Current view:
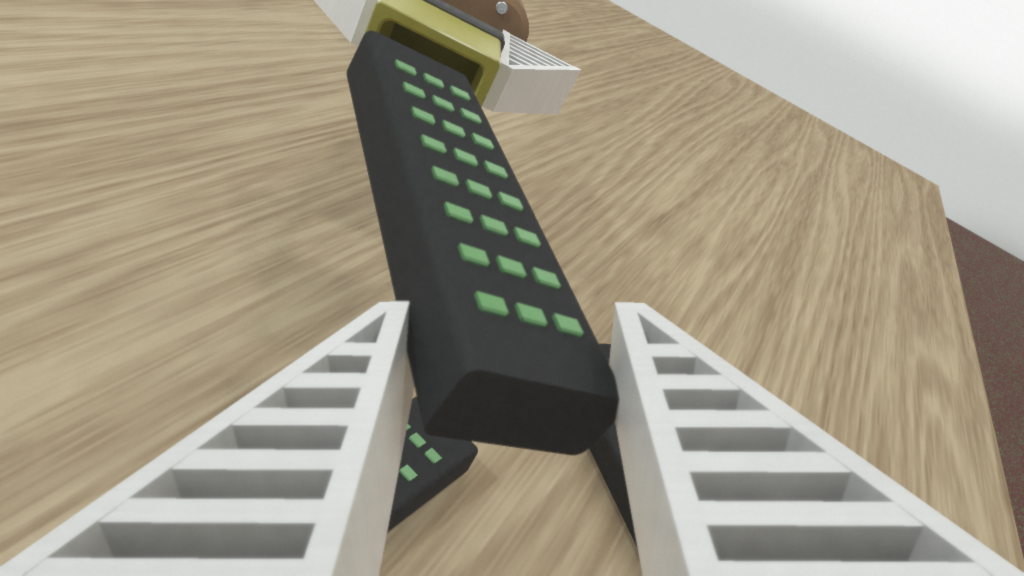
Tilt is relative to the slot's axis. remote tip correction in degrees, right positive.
14.8
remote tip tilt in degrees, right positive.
-14.8
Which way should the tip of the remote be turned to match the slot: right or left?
Right
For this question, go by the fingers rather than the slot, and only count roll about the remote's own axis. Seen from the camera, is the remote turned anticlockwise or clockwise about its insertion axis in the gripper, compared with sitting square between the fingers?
Clockwise
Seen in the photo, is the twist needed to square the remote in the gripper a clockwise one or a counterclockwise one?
It's a counterclockwise twist.
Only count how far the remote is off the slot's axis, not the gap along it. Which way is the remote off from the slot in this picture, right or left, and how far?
Left, 3 mm
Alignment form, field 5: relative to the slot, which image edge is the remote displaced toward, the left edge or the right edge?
Left edge
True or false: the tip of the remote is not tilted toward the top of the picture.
False
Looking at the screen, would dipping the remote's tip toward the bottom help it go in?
Yes
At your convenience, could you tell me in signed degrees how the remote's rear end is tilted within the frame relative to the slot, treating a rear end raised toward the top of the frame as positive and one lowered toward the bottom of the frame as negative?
-14.7°
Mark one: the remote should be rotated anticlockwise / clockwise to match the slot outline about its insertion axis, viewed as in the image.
anticlockwise
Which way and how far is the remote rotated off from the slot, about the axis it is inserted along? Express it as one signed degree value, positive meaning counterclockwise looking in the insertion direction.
-4.9°
